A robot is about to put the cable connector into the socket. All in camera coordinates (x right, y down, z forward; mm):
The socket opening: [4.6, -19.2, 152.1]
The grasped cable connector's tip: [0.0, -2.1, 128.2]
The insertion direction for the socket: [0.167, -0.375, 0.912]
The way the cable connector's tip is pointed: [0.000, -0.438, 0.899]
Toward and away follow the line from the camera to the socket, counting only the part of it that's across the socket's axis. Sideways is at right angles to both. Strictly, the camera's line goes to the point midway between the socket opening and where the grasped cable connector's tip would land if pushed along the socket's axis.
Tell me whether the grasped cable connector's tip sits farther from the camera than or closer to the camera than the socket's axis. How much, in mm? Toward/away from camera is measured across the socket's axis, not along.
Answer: farther, 6.0 mm
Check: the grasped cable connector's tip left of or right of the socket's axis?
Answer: right
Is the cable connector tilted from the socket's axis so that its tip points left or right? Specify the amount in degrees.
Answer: left, 10 degrees
